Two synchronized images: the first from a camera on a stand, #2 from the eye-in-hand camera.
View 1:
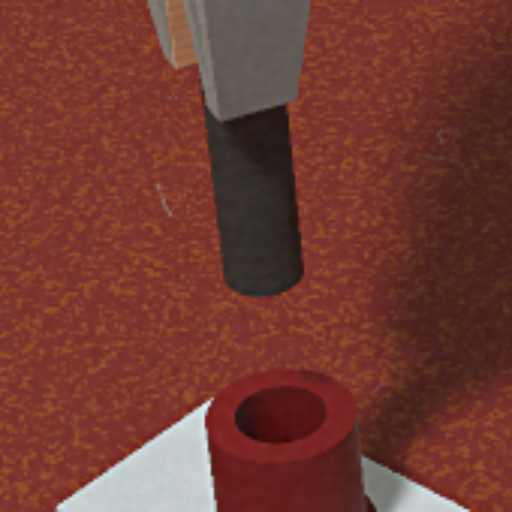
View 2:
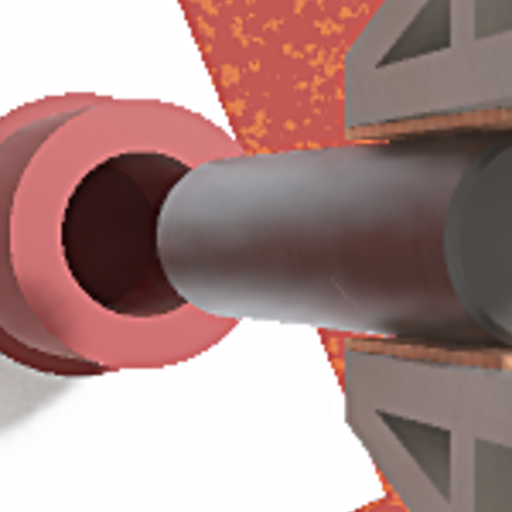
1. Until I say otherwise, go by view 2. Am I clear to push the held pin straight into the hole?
Yes. It's lined up and straight, so push it straight in.
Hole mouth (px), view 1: [280, 414]
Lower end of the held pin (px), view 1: [264, 276]
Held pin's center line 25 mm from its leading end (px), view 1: [248, 140]
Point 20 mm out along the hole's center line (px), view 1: [269, 312]
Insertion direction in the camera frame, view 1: [0.11, 0.89, 0.44]
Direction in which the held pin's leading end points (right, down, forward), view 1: [0.11, 0.89, 0.43]
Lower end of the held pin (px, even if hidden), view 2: [232, 237]
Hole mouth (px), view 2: [142, 234]
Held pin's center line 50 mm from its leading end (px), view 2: [487, 239]
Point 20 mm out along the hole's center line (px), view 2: [206, 233]
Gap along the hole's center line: 27 mm
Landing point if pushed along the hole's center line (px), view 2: [143, 237]
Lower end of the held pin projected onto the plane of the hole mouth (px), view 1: [279, 413]
